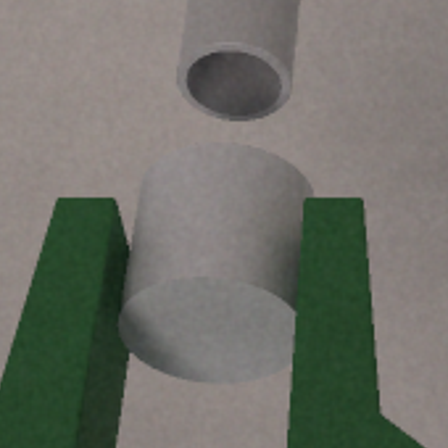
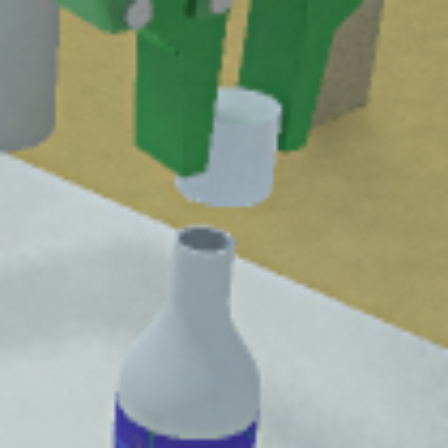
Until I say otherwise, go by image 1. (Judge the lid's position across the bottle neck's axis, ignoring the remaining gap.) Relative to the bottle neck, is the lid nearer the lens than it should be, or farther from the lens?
Farther
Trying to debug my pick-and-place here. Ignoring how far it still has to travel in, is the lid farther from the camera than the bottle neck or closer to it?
Farther
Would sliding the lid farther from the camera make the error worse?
Yes
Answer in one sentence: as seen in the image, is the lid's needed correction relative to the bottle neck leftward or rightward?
Its needed correction is leftward.
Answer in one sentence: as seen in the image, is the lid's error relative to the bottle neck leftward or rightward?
Its error is rightward.
